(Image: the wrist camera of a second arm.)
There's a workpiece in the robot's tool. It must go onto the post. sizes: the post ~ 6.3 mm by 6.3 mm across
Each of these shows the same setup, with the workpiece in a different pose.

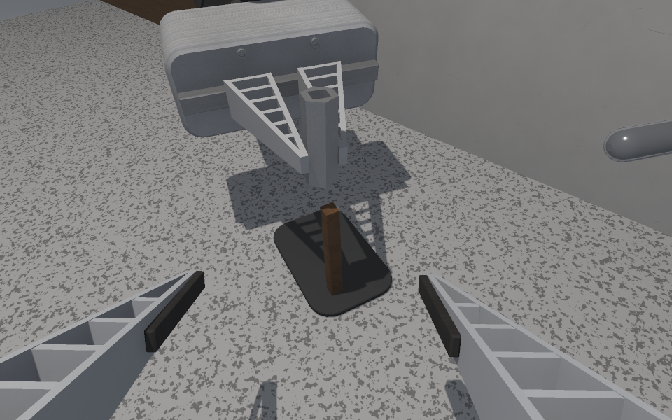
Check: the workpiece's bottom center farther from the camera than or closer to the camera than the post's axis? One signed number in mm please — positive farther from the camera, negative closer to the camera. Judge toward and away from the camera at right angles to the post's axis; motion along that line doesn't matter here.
6

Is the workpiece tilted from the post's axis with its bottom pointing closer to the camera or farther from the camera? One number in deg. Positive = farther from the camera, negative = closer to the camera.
-1

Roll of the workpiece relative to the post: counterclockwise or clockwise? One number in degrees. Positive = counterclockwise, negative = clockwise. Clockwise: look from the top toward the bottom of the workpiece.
-7

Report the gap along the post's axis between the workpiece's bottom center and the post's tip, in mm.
11 mm

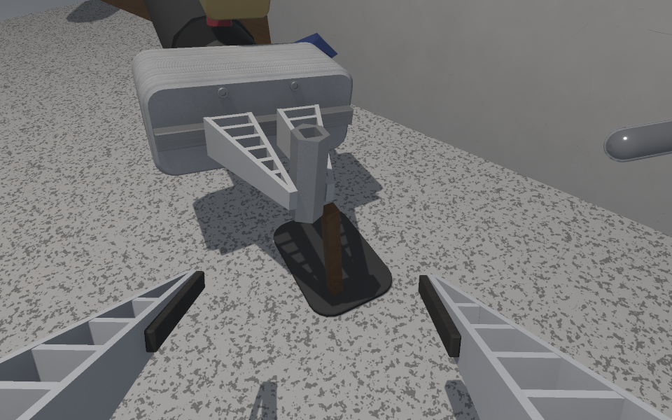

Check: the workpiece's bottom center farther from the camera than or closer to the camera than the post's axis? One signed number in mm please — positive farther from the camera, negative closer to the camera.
-4

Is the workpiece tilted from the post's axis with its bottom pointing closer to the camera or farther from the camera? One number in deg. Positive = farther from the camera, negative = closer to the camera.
-3

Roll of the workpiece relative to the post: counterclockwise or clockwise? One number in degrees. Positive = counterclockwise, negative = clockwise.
-1

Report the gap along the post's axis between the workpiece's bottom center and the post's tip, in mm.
2 mm

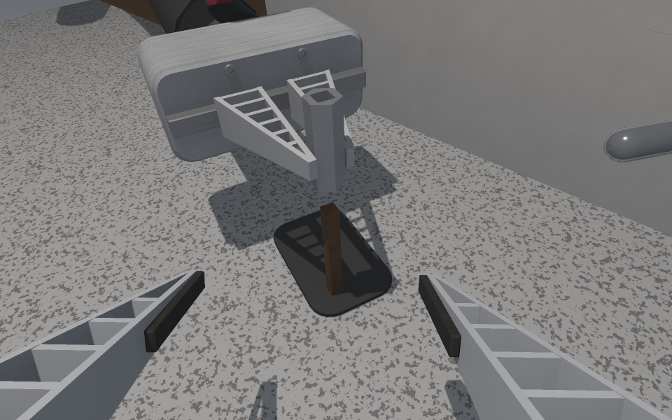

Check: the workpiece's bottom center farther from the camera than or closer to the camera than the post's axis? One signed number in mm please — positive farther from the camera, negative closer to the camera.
0

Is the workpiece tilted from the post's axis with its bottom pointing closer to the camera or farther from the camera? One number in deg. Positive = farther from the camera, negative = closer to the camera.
0

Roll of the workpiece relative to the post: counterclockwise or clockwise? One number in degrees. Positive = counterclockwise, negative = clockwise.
0

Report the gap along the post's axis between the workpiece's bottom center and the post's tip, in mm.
14 mm

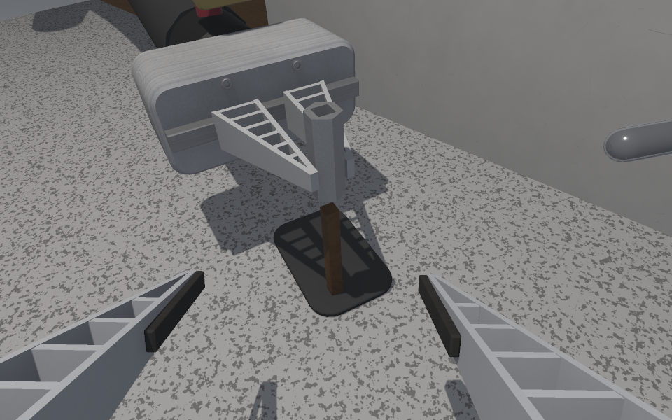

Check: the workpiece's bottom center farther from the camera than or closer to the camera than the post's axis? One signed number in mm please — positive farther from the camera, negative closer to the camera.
0

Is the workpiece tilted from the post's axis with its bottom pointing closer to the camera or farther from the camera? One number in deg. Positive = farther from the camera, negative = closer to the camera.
0

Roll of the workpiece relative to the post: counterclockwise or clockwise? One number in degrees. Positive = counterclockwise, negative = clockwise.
0

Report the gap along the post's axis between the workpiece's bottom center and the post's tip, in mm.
8 mm

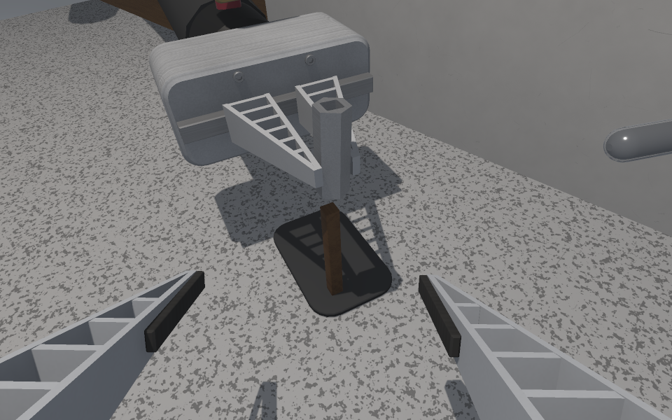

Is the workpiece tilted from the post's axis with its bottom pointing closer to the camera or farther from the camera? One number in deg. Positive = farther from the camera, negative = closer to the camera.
-2

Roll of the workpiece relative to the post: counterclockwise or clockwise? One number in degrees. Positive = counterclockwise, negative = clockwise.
-1

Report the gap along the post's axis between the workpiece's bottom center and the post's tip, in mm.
10 mm

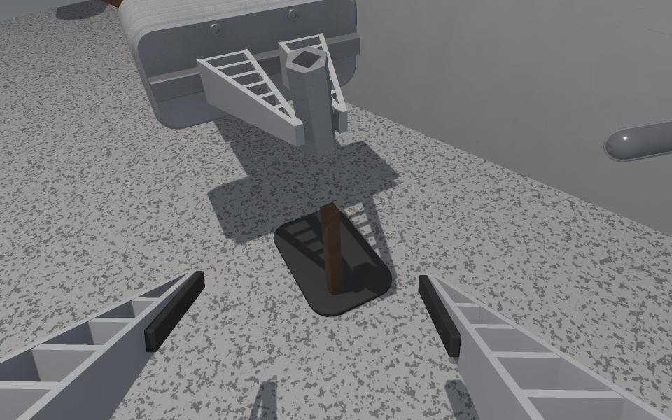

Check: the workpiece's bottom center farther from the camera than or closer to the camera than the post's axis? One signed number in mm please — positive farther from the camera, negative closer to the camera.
5

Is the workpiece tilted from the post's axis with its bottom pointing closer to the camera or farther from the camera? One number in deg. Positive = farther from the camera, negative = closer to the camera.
13

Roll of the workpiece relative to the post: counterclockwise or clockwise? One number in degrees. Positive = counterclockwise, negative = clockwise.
28

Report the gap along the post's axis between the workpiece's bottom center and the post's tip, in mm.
29 mm

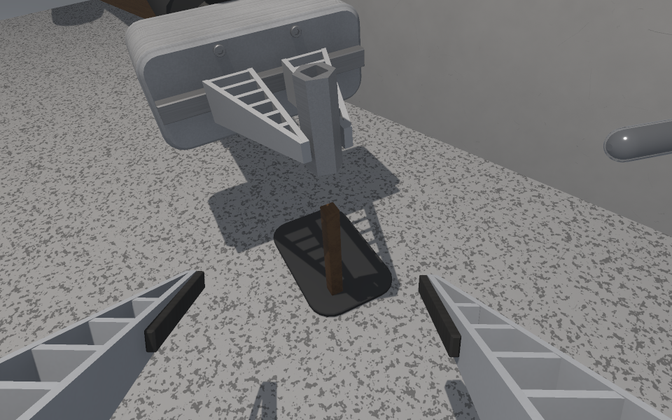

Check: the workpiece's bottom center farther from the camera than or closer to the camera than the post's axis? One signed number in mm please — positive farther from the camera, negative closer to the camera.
-2

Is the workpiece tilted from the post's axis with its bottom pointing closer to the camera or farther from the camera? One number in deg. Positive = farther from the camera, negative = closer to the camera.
1

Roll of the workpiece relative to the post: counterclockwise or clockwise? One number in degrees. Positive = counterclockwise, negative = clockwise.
13

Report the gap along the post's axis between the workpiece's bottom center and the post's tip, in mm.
24 mm

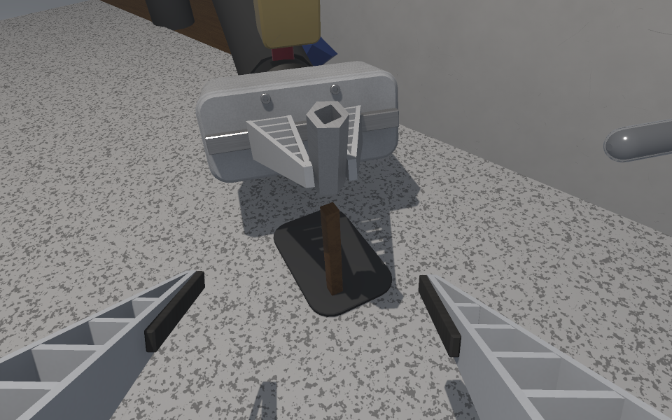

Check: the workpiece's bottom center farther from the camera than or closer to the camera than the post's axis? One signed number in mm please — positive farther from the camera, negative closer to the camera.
1

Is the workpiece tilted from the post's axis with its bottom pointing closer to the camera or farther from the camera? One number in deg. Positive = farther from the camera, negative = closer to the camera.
15

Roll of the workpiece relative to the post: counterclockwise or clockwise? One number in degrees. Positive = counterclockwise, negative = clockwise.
5

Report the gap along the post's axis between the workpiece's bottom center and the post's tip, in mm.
13 mm
